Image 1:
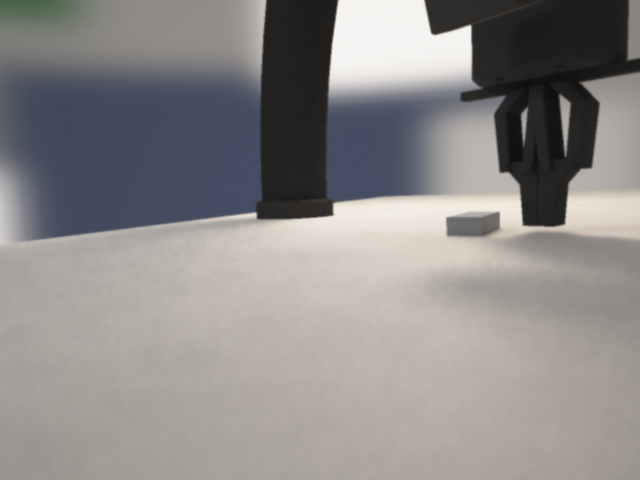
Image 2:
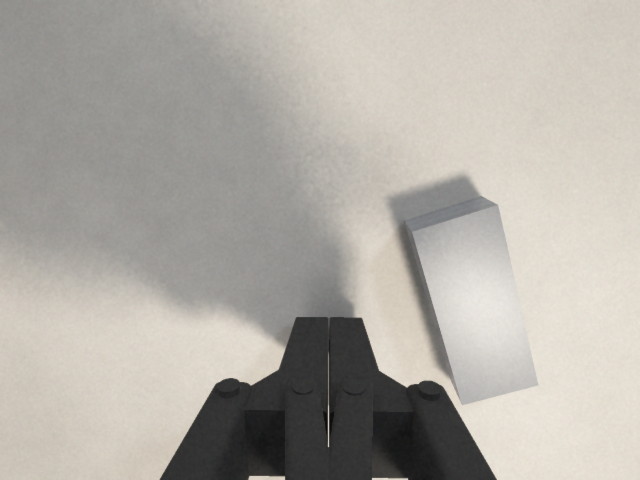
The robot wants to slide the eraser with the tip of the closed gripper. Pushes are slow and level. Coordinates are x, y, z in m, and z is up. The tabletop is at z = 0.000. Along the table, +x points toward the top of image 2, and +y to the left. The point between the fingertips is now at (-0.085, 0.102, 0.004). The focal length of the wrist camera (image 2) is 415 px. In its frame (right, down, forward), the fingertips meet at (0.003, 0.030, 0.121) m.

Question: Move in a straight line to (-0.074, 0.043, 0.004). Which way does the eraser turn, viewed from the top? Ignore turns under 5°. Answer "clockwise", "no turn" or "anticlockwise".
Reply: anticlockwise
